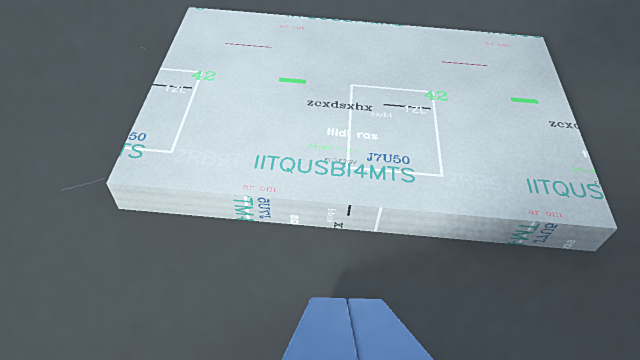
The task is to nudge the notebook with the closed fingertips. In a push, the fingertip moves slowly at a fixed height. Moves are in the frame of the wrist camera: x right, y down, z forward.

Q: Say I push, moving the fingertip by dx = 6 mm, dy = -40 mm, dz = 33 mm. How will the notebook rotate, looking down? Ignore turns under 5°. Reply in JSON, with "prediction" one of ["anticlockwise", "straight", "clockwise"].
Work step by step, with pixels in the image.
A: The push goes from (345, 312) to (361, 145).
In the image, it goes mostly up.
The center of mass is at (361, 110).
The push's line passes through the center of mass.
Pushing up, through the center of mass, slides it with almost no turn.
Answer: {"prediction": "straight"}

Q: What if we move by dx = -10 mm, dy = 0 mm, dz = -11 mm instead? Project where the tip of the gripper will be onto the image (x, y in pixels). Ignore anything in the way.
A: (301, 327)
